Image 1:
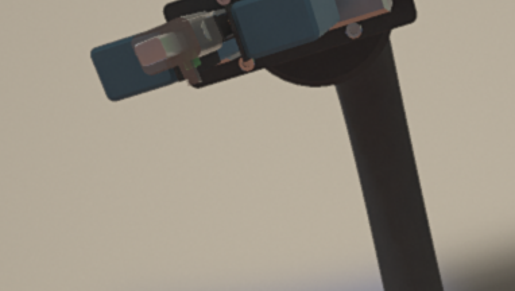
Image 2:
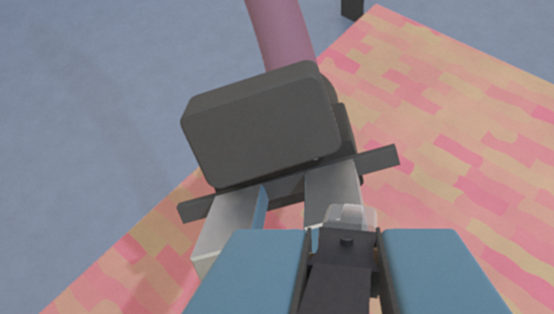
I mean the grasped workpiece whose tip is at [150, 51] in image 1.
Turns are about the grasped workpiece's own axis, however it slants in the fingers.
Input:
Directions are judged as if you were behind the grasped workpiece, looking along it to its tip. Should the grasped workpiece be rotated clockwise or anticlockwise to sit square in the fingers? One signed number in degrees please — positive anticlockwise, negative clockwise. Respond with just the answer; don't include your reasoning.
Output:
4
